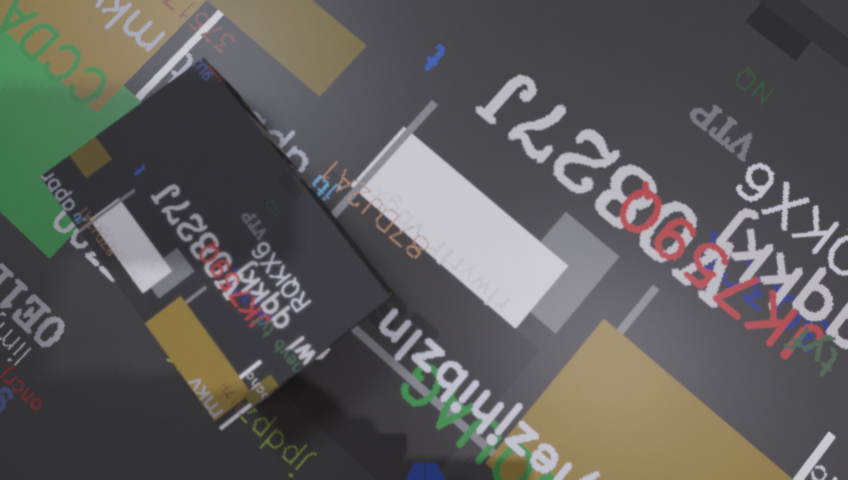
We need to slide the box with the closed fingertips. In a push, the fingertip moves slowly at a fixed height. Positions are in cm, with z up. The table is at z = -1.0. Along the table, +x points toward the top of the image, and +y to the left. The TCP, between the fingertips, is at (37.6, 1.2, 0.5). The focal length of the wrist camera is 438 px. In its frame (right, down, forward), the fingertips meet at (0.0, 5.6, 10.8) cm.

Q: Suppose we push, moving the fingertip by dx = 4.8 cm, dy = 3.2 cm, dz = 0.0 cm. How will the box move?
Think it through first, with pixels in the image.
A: The push goes from (425, 469) to (302, 275).
In the image, it goes mostly up.
The center of mass is at (230, 239). Projected to the push's height, it's at (221, 237).
The push's line passes right of the center of mass.
Pushing up, right of the center of mass, turns it counterclockwise.
Answer: It slides, and turns counterclockwise by about 5° (seen from above).

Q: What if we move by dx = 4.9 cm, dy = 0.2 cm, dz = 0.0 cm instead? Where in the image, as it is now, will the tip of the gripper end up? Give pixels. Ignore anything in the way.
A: (415, 269)
